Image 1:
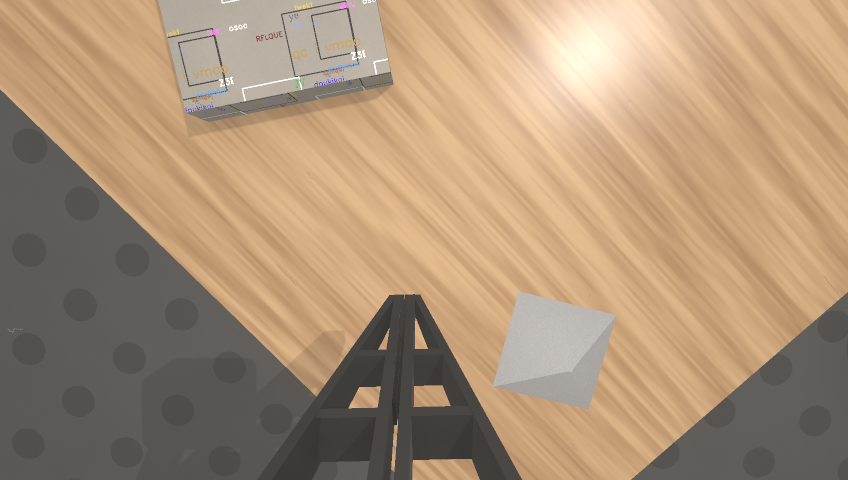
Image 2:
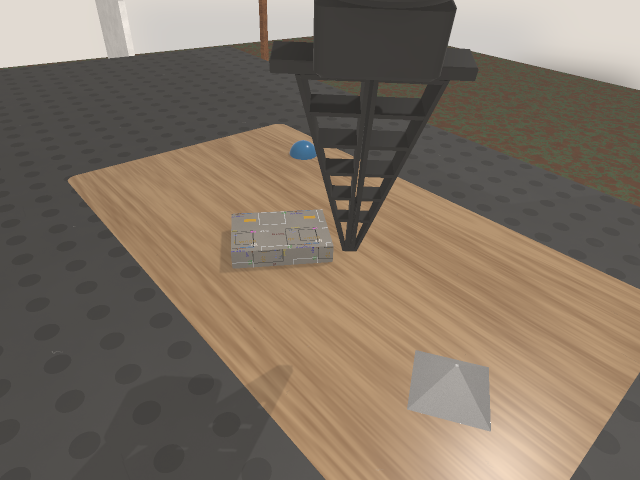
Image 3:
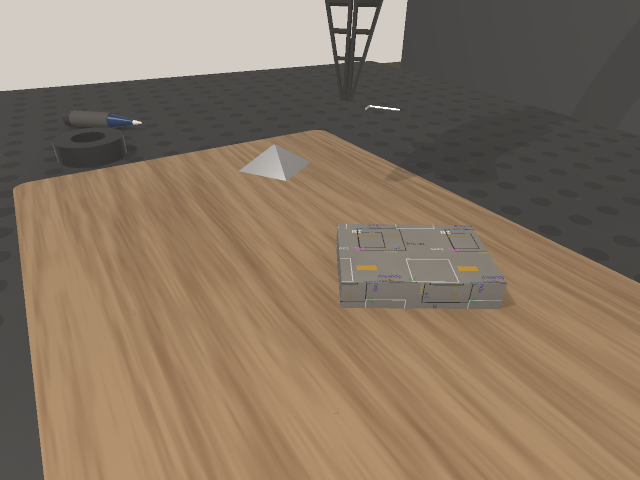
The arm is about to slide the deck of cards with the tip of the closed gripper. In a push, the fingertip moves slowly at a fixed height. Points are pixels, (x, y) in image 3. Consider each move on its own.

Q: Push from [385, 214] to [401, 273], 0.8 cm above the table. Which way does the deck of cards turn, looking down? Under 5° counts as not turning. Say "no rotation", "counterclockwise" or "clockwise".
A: counterclockwise

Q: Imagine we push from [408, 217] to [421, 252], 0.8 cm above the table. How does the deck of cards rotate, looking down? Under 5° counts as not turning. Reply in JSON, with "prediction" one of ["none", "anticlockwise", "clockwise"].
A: {"prediction": "clockwise"}

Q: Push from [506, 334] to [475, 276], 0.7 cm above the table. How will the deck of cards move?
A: It slides, and turns counterclockwise by about 25° (seen from above).

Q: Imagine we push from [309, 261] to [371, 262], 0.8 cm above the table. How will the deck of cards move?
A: It slides along with almost no turn.

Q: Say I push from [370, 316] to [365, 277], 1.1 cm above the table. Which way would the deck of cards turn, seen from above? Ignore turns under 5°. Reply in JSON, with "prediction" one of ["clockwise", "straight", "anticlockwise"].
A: {"prediction": "clockwise"}

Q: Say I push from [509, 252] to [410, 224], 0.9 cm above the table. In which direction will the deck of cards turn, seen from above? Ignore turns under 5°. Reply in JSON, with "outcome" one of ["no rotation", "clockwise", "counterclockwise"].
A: {"outcome": "counterclockwise"}

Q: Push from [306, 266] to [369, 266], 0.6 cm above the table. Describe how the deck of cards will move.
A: It slides along with almost no turn.

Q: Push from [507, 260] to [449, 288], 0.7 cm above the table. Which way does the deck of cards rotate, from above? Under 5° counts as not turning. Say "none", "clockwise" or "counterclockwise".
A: clockwise

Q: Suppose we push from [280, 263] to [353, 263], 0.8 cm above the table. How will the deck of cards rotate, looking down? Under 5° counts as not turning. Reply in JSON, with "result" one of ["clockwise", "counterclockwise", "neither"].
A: {"result": "neither"}

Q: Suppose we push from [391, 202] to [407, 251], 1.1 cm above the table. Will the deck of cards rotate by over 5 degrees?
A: No.
